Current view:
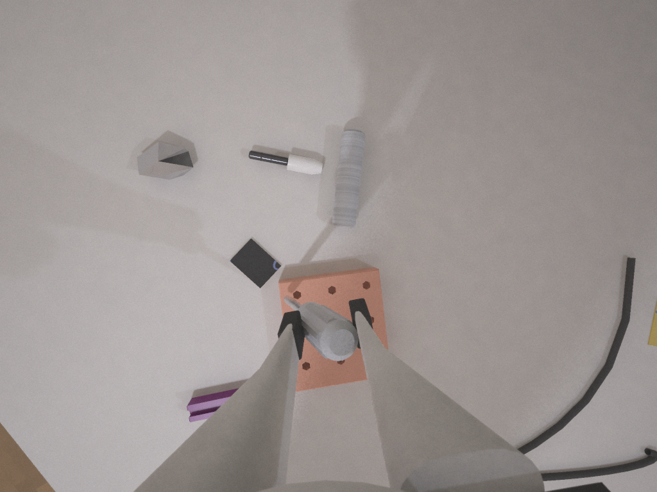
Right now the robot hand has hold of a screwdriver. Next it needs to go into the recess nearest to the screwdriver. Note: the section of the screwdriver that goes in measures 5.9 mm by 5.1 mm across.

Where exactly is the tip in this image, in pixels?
(287, 298)

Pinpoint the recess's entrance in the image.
(297, 295)

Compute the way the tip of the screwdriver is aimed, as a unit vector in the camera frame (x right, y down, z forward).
[-0.30, -0.01, 0.95]

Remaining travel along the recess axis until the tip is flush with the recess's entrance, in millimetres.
Unclear when looking along the axis: probably 0 to 19 mm. A look from the side would help.

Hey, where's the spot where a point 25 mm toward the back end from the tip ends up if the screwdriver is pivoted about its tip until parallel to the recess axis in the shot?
(287, 305)

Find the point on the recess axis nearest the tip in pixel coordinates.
(297, 296)

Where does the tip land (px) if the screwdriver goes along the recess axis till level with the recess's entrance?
(287, 296)

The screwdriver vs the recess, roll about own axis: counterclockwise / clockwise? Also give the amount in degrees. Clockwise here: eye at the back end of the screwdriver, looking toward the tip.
Can't tell exactly from this view: somewhere between 18 degrees clockwise and 12 degrees counterclockwise. A closer look or another angle would help.

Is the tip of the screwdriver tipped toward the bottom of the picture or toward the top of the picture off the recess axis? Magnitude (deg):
1 degree down

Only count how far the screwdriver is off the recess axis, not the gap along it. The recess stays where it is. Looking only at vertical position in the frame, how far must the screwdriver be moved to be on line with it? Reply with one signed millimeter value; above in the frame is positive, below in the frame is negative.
+1 mm

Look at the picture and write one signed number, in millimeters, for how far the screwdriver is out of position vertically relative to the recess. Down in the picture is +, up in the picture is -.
+1 mm

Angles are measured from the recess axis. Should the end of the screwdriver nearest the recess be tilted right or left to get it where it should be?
right

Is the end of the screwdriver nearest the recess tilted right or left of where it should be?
left

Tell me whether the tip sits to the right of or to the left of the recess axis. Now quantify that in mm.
7 mm left

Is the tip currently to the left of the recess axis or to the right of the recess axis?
Left
